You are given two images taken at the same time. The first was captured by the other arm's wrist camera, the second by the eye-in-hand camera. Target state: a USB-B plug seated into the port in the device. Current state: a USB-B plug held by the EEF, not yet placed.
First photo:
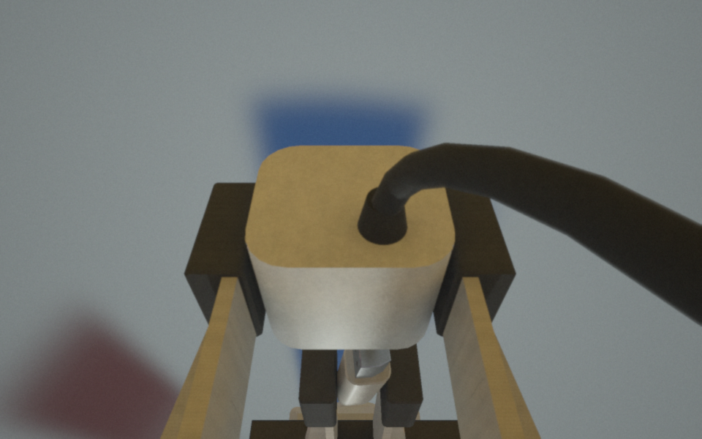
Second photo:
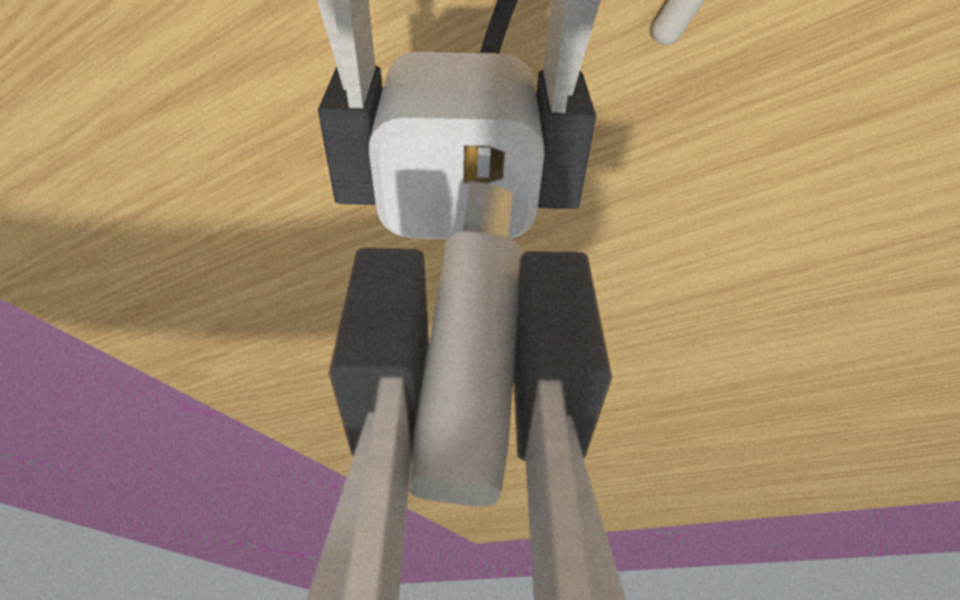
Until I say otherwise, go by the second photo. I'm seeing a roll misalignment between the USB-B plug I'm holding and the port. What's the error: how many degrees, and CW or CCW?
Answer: 6° CW

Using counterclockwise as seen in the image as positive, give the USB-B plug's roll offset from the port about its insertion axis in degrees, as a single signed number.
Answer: -6

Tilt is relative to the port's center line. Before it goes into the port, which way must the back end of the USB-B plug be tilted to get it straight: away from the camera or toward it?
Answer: The back end must be tilted 9° toward the camera.

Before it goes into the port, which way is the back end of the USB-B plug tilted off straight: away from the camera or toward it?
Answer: The back end is tilted 9° away from the camera.

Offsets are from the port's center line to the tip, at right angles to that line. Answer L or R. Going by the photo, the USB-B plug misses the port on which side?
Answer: R

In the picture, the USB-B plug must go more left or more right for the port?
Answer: More left

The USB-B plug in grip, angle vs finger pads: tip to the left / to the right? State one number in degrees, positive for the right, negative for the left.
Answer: 5

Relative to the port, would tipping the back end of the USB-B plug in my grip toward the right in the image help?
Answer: Yes

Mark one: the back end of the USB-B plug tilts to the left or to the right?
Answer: left

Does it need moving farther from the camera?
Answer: Yes.

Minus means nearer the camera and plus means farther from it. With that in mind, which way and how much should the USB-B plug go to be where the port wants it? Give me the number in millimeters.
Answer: +1 mm
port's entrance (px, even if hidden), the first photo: (373, 317)
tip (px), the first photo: (374, 349)
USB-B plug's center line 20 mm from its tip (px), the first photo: (363, 368)
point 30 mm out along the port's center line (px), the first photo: (368, 371)
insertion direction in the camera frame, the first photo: [0.00, -0.67, -0.74]
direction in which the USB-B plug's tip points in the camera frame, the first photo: [0.09, -0.54, -0.84]
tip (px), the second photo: (488, 200)
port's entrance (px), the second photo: (483, 165)
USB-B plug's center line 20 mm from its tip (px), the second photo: (477, 295)
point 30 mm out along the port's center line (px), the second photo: (484, 276)
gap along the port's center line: 13 mm
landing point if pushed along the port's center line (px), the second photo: (488, 158)
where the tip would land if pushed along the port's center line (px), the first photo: (377, 323)

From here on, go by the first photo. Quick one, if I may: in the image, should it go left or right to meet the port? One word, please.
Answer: left

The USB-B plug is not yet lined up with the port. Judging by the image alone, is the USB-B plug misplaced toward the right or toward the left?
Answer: Toward the right

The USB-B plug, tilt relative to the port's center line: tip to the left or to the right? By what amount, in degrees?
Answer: 6 degrees right

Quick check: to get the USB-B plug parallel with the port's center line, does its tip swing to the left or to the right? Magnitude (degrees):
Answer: 6 degrees left
